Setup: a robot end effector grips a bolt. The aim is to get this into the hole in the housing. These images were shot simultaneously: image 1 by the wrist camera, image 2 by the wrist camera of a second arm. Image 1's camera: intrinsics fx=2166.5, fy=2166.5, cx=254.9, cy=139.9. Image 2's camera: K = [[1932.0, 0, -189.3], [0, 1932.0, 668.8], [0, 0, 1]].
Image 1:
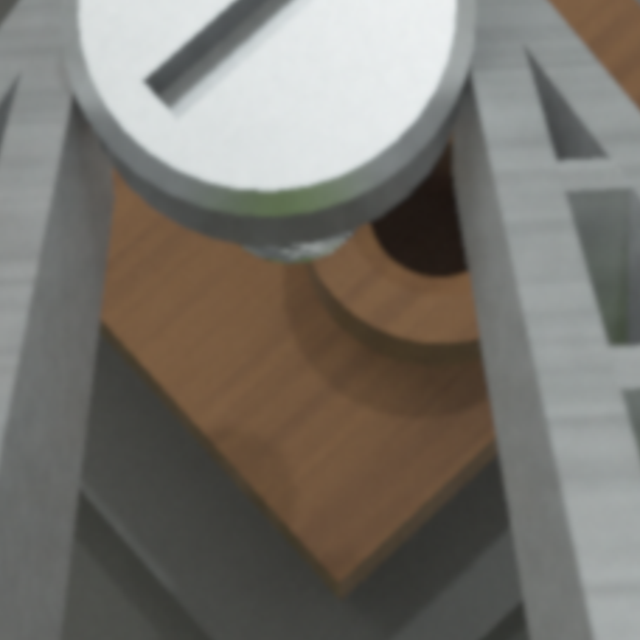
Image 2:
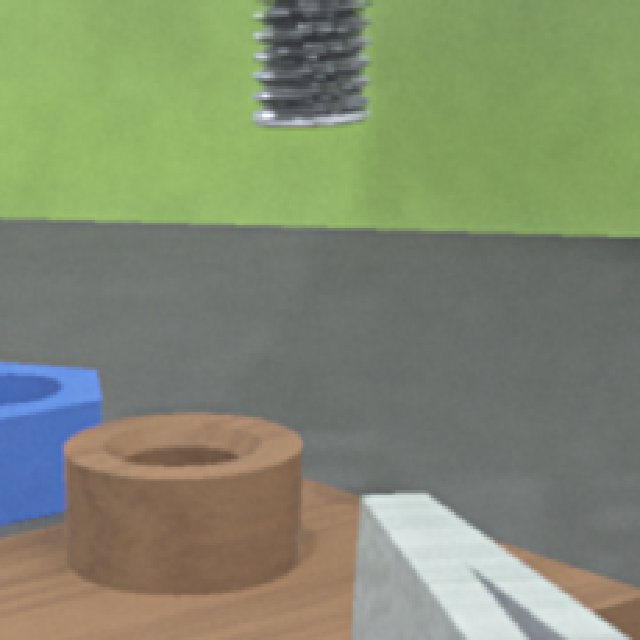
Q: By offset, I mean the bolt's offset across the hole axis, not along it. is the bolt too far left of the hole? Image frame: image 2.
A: no
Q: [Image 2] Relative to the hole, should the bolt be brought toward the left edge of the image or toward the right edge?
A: It should be brought toward the left edge.
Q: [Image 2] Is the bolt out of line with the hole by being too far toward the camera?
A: No
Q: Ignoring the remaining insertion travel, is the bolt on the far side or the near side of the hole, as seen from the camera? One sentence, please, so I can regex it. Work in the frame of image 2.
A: It is on the far side.
